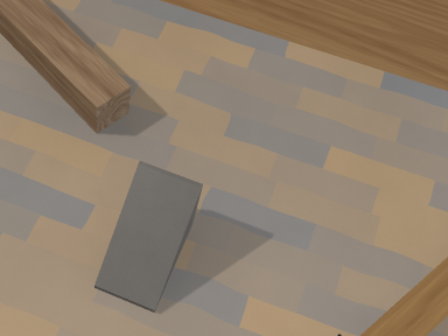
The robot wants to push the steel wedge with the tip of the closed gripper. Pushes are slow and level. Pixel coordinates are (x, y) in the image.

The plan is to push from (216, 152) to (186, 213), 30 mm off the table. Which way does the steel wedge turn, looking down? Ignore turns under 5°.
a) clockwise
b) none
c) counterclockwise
a
